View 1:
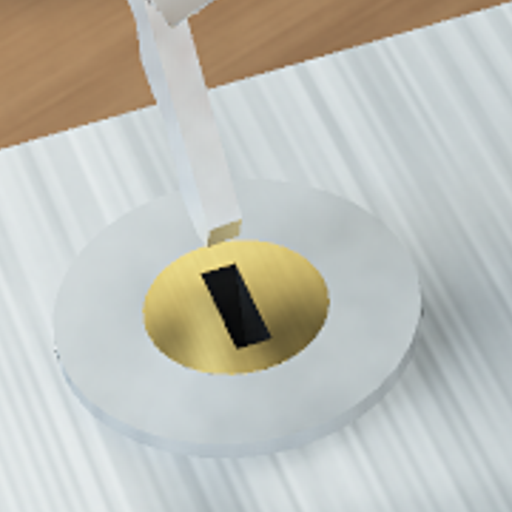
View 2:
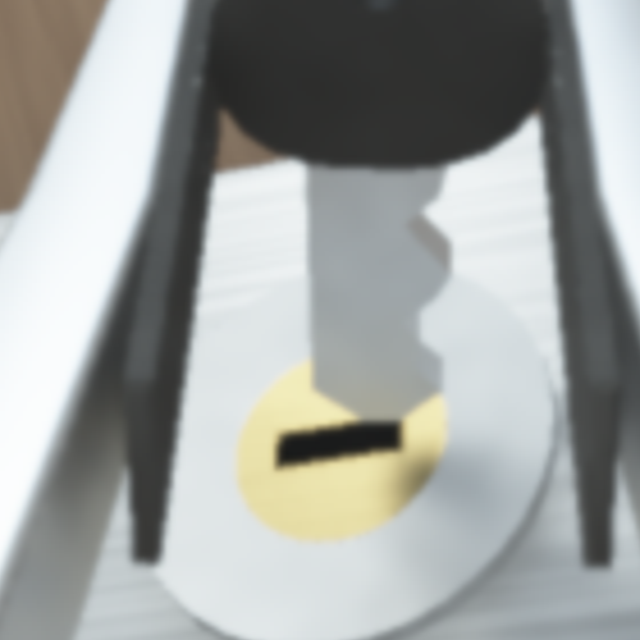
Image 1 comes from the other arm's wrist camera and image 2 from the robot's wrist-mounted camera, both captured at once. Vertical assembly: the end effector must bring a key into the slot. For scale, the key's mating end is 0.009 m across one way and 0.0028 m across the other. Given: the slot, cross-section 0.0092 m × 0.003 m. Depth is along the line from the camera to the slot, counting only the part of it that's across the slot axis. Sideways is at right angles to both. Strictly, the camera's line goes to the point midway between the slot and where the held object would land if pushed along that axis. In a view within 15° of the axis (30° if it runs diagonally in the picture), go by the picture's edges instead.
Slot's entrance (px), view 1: [236, 306]
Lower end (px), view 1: [218, 235]
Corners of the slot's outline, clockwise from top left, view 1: [200, 274], [235, 263], [272, 339], [236, 350]
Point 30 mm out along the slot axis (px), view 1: [198, 10]
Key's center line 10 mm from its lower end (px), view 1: [187, 124]
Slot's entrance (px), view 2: [339, 441]
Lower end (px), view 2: [381, 403]
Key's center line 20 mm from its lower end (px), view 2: [380, 195]
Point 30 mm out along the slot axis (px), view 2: [181, 166]
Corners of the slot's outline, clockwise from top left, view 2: [276, 432], [405, 412], [405, 451], [273, 471]
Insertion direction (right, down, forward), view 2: [0.31, 0.70, 0.64]
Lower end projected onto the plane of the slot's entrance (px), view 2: [399, 436]
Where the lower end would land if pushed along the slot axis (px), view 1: [223, 271]

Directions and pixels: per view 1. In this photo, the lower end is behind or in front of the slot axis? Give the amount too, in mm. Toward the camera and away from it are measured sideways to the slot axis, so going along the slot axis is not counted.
4 mm behind

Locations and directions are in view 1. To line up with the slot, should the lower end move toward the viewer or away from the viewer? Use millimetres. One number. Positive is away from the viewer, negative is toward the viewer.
-4

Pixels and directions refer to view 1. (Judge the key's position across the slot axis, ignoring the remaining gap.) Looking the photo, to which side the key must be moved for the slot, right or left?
Right

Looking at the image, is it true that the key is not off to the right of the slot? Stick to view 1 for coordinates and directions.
Yes

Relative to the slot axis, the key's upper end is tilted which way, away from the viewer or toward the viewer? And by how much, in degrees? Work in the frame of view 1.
16° away

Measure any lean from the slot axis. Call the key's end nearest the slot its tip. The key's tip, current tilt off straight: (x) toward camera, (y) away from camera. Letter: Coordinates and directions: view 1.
x
